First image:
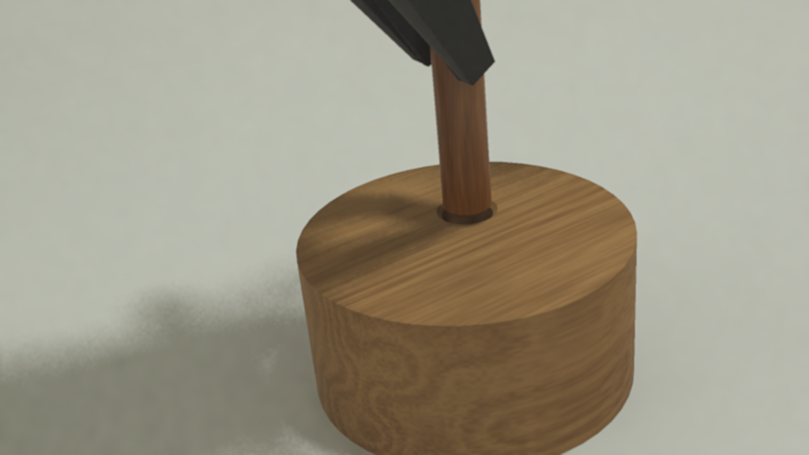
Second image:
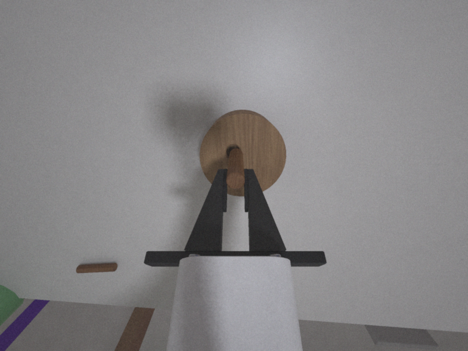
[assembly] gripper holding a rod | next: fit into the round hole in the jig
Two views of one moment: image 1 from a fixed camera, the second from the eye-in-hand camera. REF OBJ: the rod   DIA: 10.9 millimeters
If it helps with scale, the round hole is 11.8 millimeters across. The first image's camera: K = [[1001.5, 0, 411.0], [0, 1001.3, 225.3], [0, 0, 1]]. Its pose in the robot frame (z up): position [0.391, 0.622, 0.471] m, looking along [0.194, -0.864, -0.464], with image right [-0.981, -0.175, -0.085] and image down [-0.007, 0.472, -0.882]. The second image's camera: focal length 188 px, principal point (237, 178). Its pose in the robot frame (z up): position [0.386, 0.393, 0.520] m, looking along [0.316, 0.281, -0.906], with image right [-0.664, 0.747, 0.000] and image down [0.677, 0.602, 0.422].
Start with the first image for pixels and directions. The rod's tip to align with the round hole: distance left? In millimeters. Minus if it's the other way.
0.2
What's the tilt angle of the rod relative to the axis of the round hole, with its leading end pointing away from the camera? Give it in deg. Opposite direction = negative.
0
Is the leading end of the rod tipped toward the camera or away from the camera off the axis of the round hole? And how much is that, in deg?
0 deg
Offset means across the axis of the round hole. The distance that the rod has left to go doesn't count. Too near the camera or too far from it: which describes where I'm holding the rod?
Too near the camera.
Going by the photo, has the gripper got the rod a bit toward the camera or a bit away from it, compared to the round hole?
A bit toward the camera, 3.0 mm.
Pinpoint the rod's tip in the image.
(467, 206)
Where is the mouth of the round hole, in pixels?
(466, 209)
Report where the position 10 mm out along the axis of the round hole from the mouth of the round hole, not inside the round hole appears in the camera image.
(464, 169)
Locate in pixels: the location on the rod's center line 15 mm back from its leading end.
(463, 144)
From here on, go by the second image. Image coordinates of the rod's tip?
(236, 154)
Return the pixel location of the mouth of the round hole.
(233, 152)
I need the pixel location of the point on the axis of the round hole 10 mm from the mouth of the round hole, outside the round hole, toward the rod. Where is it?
(232, 155)
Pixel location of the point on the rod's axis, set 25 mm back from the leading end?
(235, 165)
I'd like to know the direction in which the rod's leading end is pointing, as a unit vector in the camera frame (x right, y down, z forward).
[0.00, -0.42, 0.91]
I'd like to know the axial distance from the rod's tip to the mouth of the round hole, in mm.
2.4
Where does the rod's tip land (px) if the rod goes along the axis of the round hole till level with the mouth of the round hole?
(236, 153)
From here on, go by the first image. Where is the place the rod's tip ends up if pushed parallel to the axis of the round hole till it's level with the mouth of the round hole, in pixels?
(468, 215)
